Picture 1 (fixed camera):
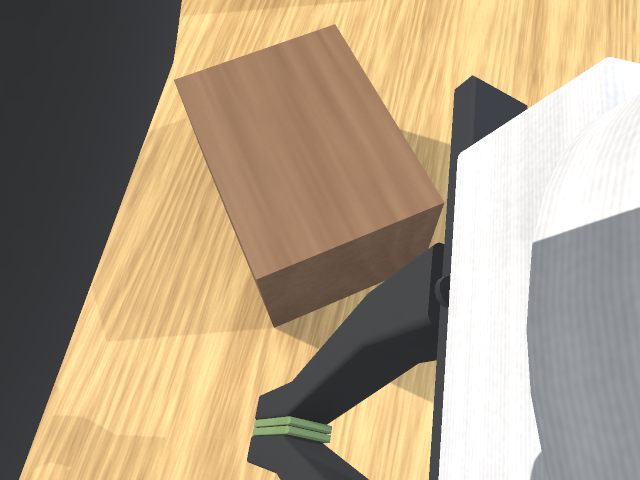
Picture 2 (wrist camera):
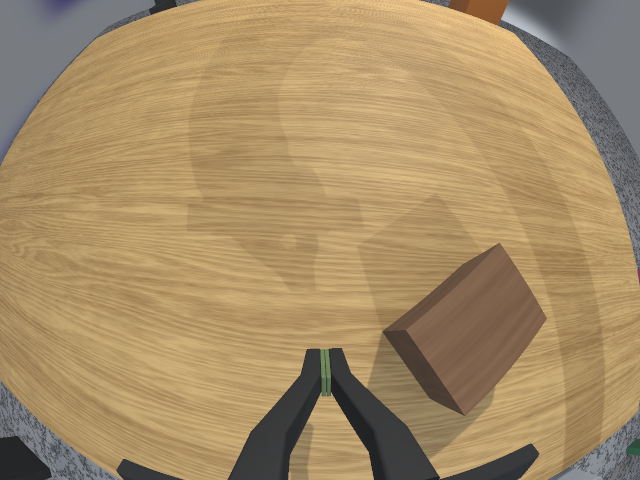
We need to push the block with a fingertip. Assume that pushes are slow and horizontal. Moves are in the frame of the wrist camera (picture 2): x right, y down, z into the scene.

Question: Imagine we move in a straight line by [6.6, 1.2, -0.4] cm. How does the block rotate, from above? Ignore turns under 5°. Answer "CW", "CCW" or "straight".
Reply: CCW

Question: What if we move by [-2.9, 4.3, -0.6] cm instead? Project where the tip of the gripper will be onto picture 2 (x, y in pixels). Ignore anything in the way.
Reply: [269, 428]

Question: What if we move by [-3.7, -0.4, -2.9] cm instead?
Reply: [231, 376]

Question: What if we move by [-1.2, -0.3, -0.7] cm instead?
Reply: [297, 358]
